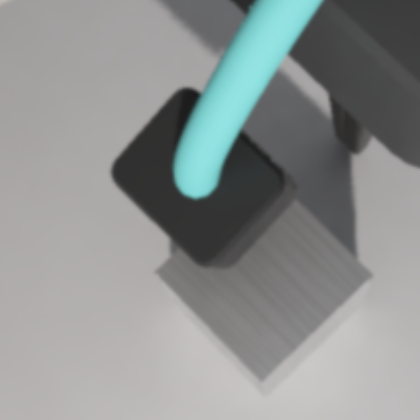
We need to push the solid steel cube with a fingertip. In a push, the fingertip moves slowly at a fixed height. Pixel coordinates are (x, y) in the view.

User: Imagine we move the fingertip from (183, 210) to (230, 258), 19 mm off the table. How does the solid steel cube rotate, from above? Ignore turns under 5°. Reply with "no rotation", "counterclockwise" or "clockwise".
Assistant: no rotation
